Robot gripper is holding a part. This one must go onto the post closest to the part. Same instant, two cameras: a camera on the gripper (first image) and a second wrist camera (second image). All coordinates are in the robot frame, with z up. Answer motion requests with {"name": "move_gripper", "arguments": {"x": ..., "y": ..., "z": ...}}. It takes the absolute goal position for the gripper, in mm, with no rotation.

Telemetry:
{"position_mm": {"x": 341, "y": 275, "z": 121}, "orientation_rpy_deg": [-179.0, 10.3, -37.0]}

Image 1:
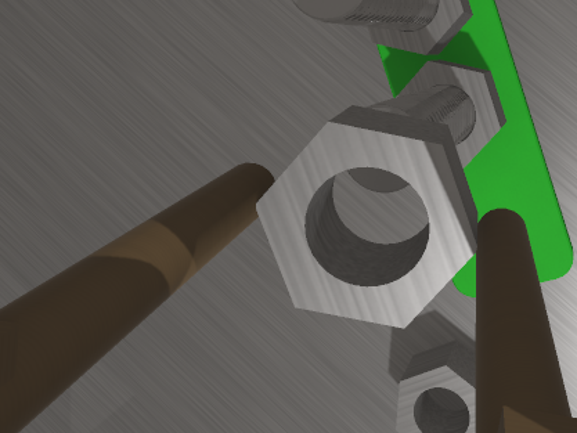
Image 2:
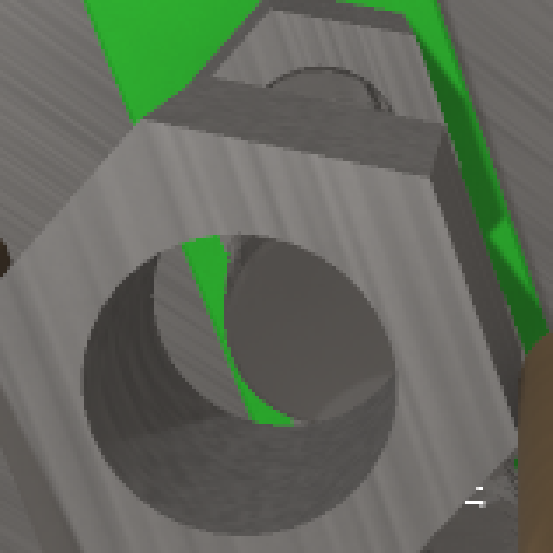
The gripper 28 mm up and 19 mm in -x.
{"name": "move_gripper", "arguments": {"x": 322, "y": 275, "z": 149}}
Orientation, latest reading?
[-179.0, 10.3, -37.0]
